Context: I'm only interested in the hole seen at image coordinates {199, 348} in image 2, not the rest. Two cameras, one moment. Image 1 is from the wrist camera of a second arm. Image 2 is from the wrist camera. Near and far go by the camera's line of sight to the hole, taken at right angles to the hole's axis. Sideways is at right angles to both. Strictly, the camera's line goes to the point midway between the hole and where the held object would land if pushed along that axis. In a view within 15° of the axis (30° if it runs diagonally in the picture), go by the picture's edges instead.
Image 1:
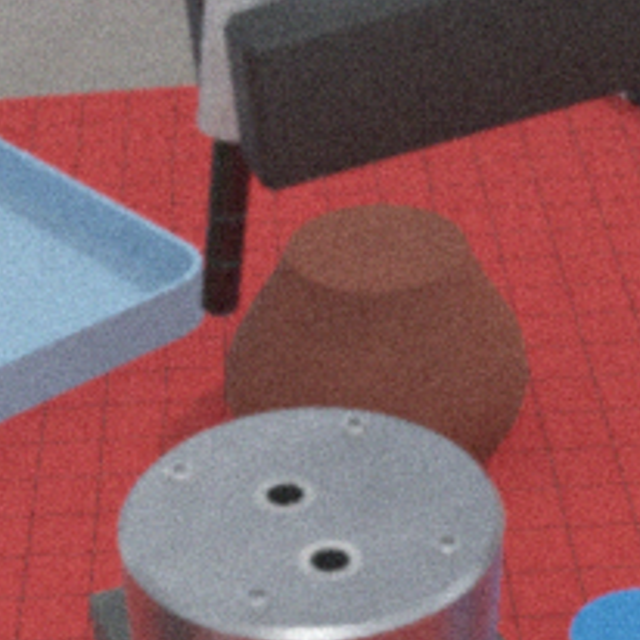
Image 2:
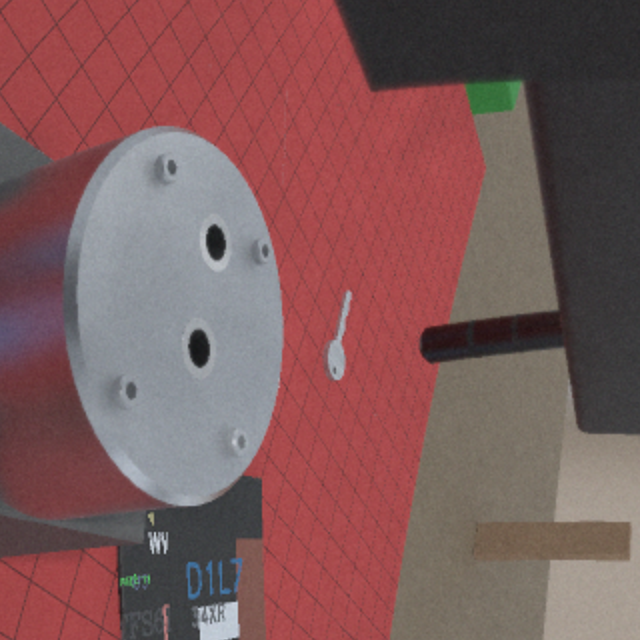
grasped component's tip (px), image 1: x=219, y=311
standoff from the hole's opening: 38 mm
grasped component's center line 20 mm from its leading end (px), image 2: x=539, y=331
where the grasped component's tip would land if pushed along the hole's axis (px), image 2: x=226, y=369

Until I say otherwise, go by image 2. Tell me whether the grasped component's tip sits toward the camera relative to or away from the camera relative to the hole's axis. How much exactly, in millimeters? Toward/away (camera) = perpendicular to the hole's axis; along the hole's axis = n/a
away, 9 mm
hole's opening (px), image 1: x=285, y=494

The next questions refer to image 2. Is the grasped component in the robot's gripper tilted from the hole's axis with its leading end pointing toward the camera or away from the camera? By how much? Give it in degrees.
away, 7.2 deg

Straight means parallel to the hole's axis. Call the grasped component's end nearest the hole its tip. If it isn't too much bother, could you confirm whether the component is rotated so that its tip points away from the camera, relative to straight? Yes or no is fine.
Yes
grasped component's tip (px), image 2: x=424, y=346

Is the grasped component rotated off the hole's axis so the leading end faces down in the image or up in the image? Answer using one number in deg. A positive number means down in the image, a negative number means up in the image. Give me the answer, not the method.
3.7
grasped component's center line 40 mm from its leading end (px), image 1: x=240, y=57
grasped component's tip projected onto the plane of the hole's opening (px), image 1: x=232, y=506
